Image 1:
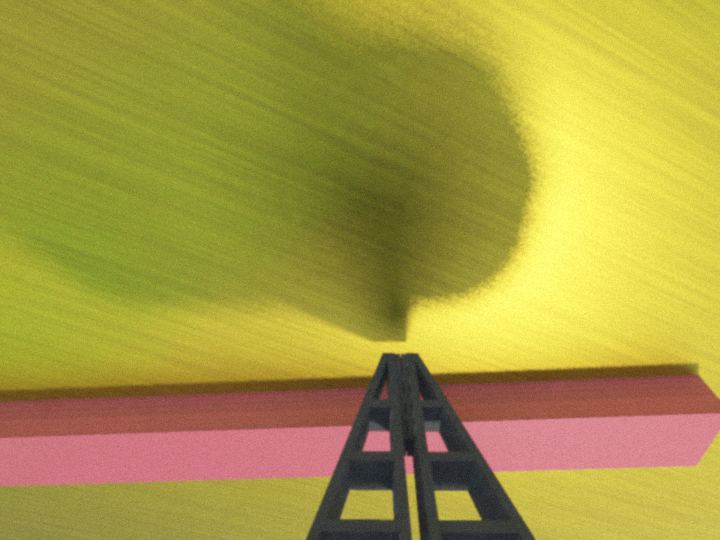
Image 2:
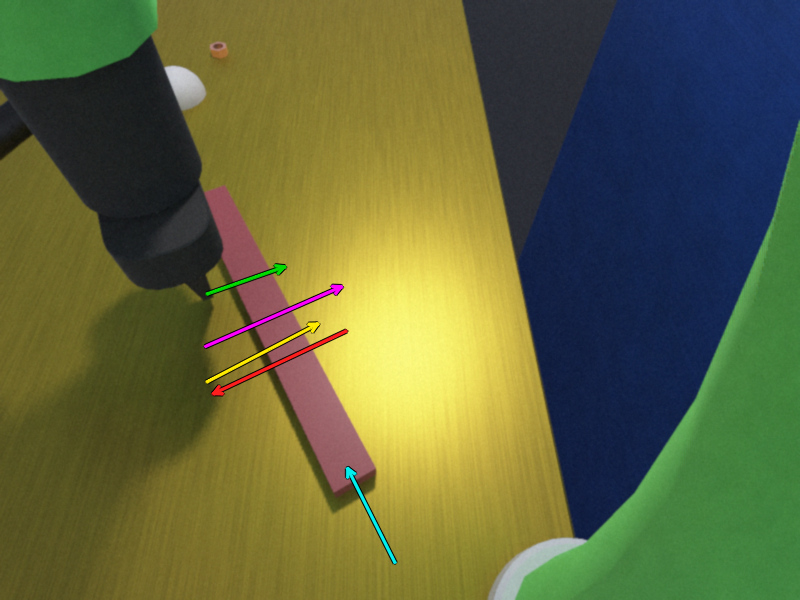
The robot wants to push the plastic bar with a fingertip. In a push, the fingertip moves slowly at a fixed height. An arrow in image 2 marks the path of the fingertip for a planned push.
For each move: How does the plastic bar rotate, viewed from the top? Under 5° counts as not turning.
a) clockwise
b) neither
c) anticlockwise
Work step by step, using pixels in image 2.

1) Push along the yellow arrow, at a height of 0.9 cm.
Center of mass: (270, 313)
Path: (206, 381) to (317, 324)
Looking along the push, its line passes 2.5 cm right of the center of mass.
Pushing on the right turns it counterclockwise.
Answer: c
